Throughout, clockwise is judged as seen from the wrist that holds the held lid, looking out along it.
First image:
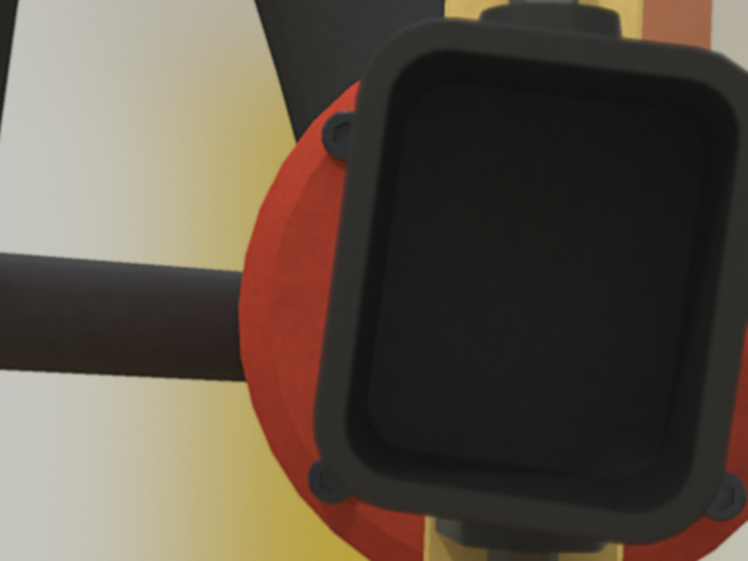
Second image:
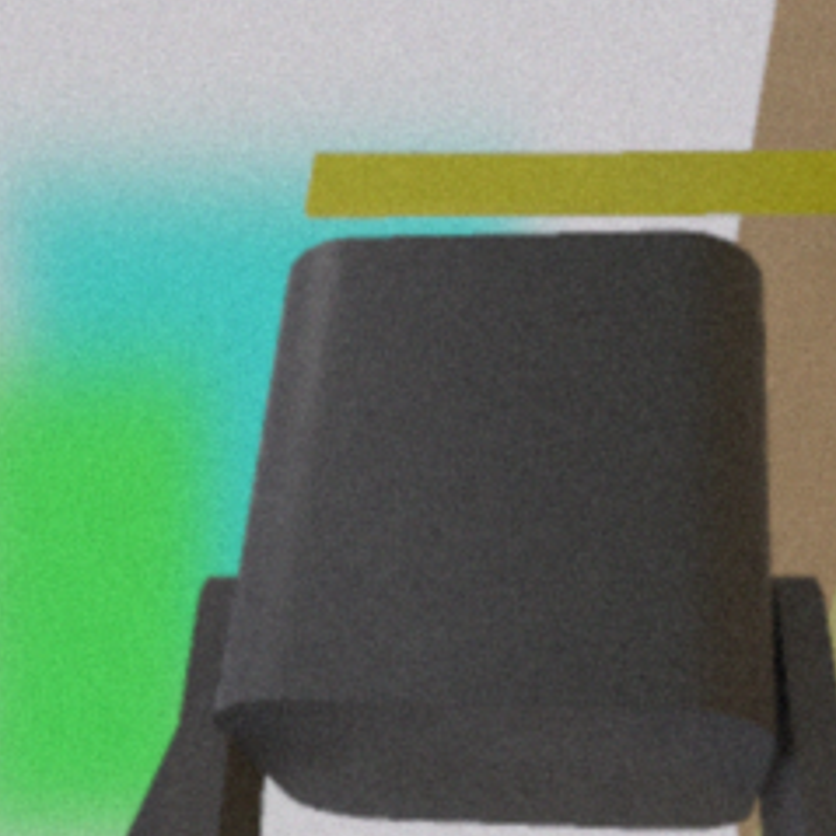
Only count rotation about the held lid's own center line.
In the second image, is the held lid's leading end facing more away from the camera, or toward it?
away
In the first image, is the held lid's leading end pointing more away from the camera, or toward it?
toward
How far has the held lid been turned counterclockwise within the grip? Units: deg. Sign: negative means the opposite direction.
6
